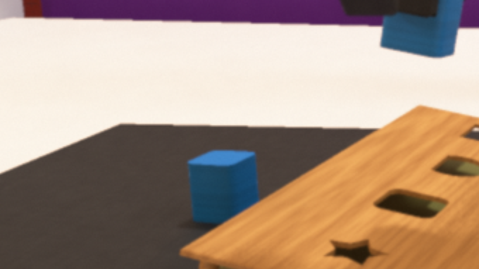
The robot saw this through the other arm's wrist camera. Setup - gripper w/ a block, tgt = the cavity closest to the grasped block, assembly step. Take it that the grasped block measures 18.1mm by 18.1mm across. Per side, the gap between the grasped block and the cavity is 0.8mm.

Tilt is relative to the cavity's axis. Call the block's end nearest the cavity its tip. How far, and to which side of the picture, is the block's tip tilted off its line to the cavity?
2° to the left
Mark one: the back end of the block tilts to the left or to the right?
right
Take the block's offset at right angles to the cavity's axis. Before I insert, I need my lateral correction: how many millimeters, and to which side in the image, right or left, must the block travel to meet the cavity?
4 mm, right
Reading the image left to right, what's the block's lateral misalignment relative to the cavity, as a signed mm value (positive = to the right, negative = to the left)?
-4 mm
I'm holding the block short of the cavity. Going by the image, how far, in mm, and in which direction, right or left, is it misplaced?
4 mm, left
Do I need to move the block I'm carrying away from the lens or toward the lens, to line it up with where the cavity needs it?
I need to move it away from the lens.
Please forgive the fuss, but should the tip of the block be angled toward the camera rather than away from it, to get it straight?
No
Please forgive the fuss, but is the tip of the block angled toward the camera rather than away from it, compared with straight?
Yes
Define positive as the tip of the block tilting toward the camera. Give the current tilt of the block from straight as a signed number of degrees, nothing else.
5
